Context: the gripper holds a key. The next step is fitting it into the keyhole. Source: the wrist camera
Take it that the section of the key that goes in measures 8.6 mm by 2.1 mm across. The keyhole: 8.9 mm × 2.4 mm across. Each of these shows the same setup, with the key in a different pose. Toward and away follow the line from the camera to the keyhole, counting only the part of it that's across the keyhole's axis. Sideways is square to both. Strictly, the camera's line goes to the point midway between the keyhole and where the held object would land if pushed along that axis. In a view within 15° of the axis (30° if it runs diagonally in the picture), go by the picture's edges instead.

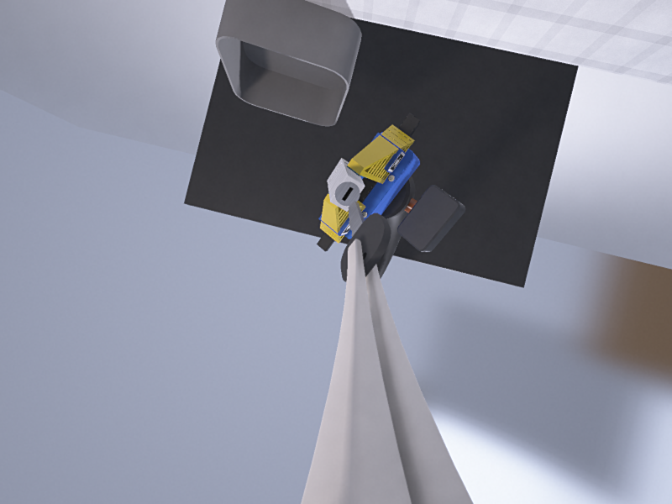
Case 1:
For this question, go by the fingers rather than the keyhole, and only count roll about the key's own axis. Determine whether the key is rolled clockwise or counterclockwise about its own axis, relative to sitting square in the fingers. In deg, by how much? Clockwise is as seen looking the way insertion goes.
0°
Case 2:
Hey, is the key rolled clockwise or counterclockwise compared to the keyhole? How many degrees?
0°
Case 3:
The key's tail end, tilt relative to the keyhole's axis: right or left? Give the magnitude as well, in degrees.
0°
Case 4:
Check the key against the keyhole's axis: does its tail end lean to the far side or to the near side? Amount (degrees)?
0°
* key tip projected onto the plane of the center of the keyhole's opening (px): [347, 194]

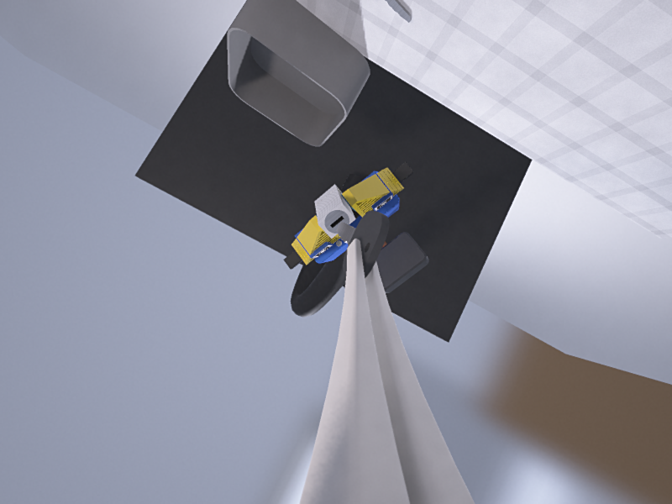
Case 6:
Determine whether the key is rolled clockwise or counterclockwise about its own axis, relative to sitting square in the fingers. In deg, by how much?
6° counterclockwise
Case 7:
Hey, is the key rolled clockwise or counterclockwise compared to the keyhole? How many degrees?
24° counterclockwise
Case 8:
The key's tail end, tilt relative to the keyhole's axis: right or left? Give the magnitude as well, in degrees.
10° right
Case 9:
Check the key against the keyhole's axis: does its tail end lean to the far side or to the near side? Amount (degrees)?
12° to the near side
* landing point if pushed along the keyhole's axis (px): [336, 219]

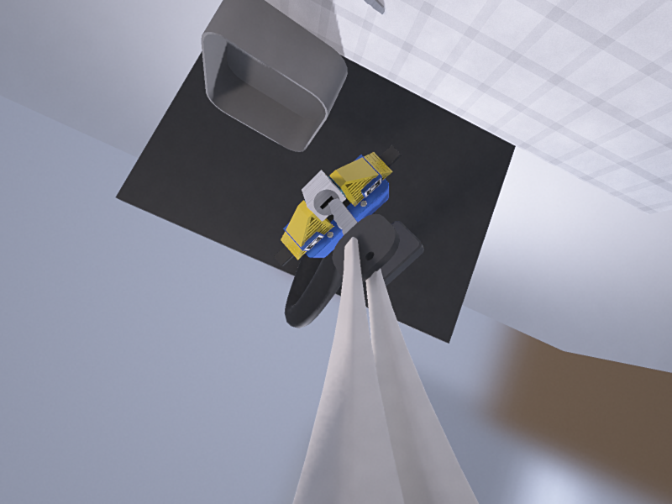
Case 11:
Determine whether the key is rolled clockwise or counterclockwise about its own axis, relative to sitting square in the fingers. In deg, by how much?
15° clockwise
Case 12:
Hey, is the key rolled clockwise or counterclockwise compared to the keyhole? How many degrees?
0°
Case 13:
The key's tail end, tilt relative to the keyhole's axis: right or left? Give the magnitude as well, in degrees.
3° right
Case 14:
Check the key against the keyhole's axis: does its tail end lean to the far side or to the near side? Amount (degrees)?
11° to the far side
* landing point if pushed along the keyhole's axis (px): [328, 198]

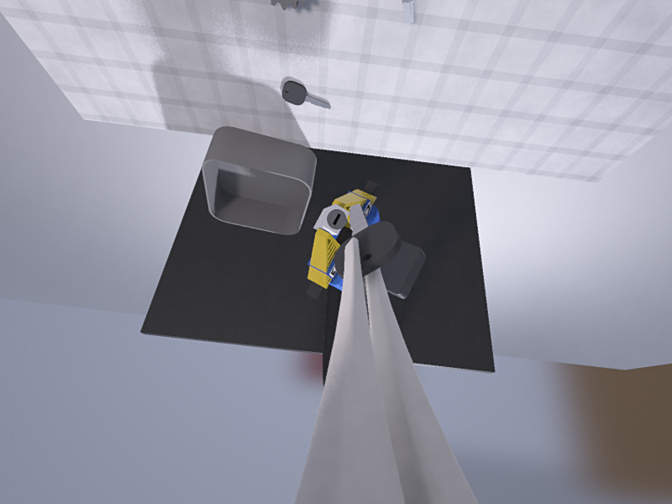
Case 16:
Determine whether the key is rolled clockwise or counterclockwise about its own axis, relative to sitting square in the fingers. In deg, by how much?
24° clockwise
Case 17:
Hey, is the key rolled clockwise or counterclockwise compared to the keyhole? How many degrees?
24° clockwise
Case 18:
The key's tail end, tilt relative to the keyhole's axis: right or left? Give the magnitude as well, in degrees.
9° left
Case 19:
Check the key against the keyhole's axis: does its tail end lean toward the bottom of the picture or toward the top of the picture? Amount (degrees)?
26° down
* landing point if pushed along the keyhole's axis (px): [327, 215]

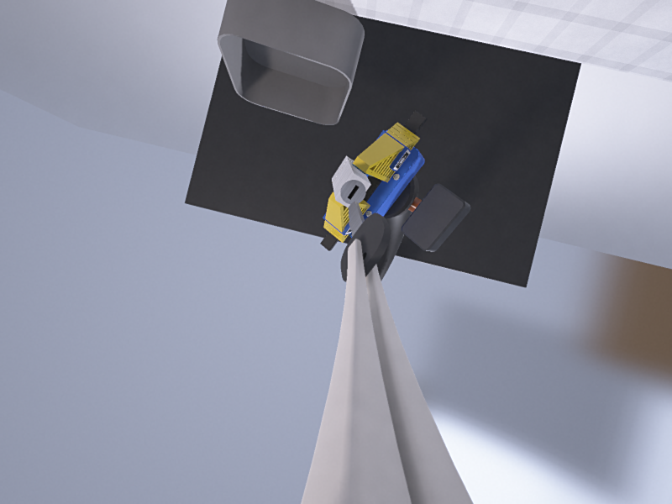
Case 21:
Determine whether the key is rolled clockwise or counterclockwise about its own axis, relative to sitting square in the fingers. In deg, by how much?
0°
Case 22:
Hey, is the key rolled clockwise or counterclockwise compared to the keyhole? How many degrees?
0°
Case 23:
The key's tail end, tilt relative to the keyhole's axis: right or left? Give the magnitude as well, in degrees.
0°
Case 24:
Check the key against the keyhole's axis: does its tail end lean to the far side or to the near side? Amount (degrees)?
0°
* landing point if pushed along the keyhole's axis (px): [347, 195]

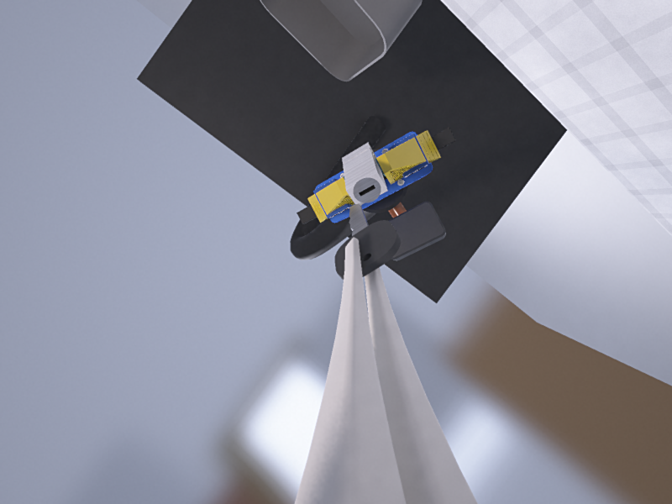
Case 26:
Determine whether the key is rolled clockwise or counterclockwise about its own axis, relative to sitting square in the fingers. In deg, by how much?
22° clockwise
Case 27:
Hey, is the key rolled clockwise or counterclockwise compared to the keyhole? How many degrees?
3° counterclockwise
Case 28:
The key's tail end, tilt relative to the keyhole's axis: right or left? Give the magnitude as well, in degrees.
4° right
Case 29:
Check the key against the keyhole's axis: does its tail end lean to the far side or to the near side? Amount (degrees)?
9° to the near side
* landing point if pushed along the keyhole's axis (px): [352, 203]

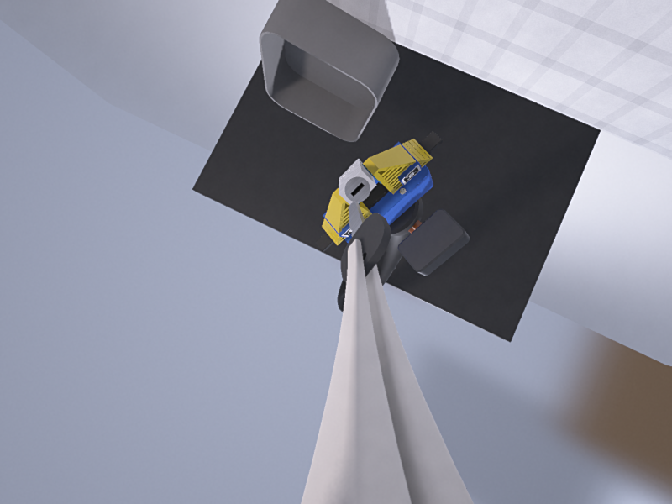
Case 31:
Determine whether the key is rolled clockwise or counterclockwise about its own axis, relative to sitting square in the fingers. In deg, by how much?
0°
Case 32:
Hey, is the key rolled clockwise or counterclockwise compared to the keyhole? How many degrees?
11° counterclockwise
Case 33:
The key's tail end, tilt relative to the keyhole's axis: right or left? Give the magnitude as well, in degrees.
5° right
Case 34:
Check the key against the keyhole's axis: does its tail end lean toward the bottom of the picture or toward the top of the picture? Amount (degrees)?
4° down
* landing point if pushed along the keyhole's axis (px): [350, 197]

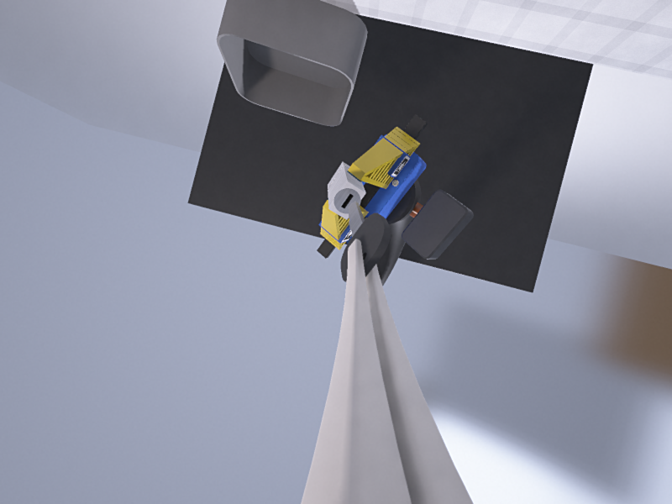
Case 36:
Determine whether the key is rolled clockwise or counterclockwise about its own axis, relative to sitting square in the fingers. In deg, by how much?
0°
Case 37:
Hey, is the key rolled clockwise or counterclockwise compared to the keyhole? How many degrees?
0°
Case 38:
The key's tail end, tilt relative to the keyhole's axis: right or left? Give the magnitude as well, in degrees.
1° right
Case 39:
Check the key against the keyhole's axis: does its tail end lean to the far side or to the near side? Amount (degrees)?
0°
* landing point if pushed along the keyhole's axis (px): [350, 201]
